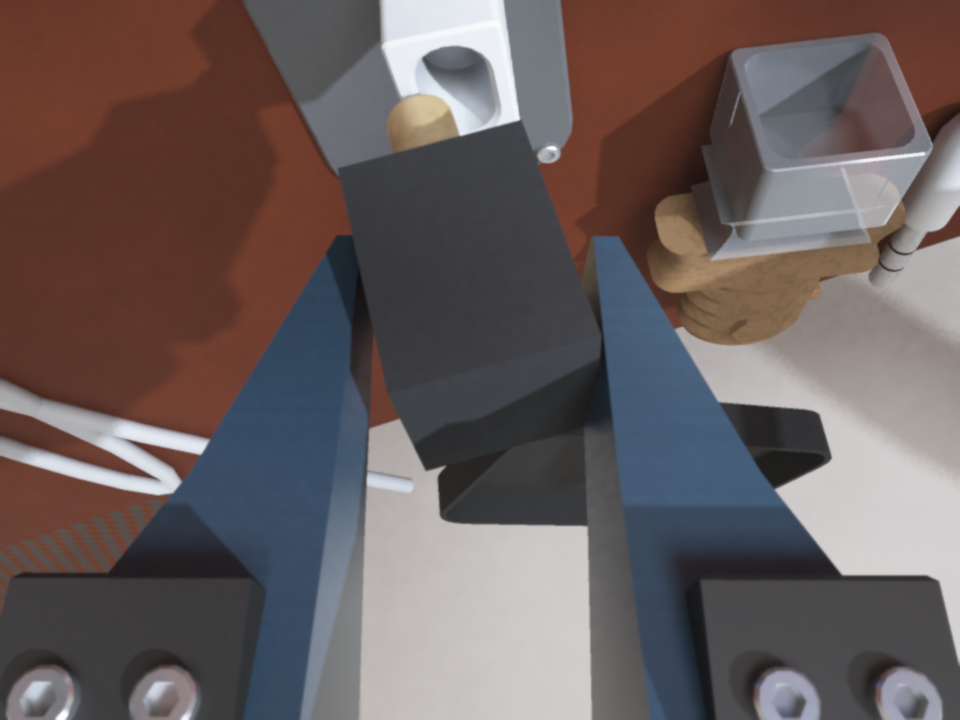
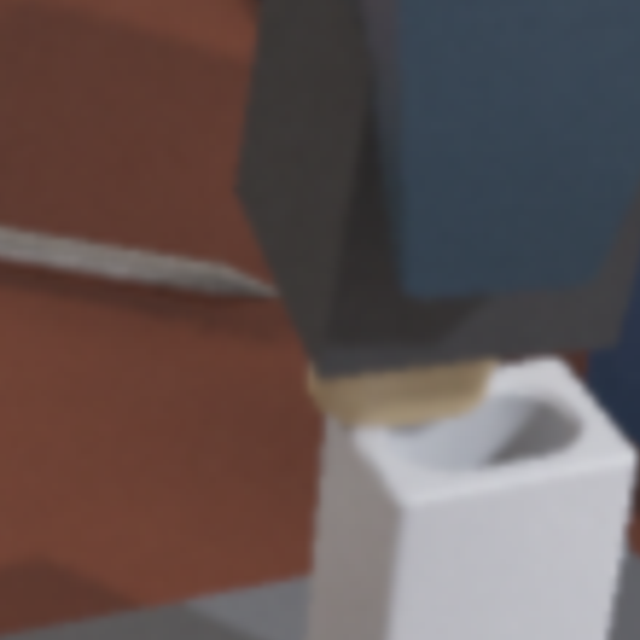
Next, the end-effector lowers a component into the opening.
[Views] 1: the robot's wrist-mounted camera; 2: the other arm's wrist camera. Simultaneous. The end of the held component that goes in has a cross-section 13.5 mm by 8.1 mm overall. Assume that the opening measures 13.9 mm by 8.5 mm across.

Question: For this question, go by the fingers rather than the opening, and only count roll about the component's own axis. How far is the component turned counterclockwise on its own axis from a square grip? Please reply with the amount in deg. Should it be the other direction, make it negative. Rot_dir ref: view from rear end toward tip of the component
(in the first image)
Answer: 6

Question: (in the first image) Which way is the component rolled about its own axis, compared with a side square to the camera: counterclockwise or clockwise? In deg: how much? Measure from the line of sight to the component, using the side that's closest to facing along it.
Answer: 2° clockwise

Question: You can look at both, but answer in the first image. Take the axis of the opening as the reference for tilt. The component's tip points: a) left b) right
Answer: a

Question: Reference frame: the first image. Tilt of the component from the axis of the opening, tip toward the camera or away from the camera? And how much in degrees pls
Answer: 1° away

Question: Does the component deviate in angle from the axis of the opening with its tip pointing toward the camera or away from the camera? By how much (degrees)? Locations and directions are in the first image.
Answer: 1° away

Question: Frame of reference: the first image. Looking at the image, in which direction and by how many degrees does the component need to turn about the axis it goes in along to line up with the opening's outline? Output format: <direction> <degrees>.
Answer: counterclockwise 4

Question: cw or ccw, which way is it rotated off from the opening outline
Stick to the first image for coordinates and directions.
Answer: cw

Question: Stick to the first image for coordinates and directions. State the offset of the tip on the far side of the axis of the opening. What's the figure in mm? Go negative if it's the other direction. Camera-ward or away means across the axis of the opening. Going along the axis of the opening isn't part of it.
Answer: 5

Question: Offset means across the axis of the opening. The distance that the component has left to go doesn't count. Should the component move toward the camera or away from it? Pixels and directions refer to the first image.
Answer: toward
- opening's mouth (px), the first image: [456, 96]
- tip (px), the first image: [422, 134]
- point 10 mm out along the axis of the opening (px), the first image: [463, 163]
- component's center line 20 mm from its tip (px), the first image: [461, 266]
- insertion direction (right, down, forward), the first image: [-0.08, -0.89, 0.45]
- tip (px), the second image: [398, 387]
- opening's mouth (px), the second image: [481, 426]
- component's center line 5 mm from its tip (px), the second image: [408, 335]
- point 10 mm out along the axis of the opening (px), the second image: [496, 306]
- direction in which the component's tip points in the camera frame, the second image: [-0.10, 0.72, 0.69]
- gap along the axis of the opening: 1 mm
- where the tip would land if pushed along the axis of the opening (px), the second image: [397, 396]
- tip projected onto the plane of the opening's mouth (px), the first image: [422, 129]
